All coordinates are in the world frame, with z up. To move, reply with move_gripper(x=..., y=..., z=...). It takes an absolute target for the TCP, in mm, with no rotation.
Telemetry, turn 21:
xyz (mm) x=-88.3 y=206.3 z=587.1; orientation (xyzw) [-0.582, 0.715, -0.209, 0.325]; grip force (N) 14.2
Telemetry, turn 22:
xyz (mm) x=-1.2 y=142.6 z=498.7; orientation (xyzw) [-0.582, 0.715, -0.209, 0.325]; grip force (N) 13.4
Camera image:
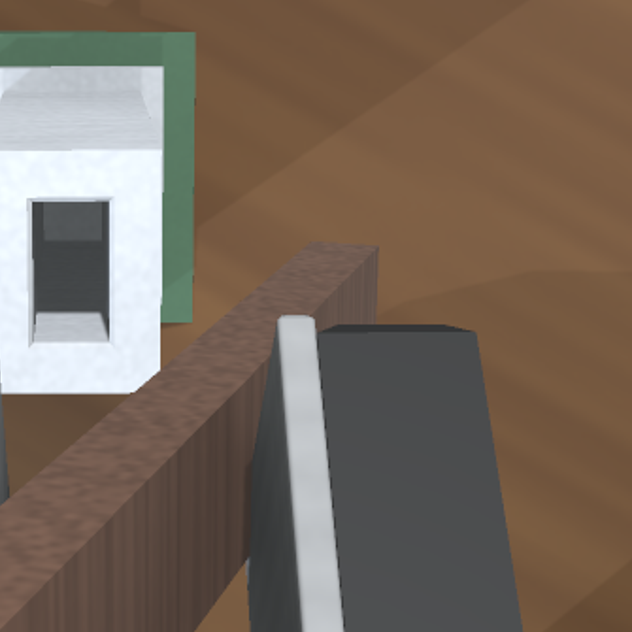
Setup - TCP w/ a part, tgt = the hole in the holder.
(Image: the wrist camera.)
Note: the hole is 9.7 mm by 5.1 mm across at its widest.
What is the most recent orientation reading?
[-0.582, 0.715, -0.209, 0.325]
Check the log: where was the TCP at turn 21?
x=-88.3 y=206.3 z=587.1
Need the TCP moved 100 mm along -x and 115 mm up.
move_gripper(x=-101.2, y=142.6, z=613.7)
